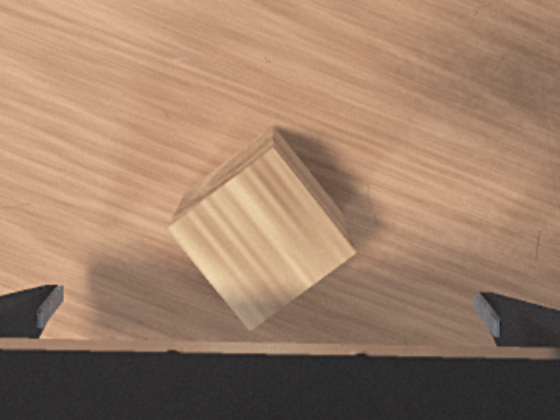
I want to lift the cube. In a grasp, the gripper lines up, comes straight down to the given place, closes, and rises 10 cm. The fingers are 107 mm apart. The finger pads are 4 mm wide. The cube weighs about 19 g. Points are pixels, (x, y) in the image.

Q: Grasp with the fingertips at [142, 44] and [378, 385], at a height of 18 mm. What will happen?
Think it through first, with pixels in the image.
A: Way in: clear.
The fingers overlap it by 14 mm from their tips.
Width at the pads: 31 mm
Once gripped, the pads press on it head-on.
Weight: about 19 g
Center of mass: [262, 219], 1 mm horizontally from the middle of where it's gripped
The pads can hold that.
Answer: It's held firmly, and lifts cleanly.
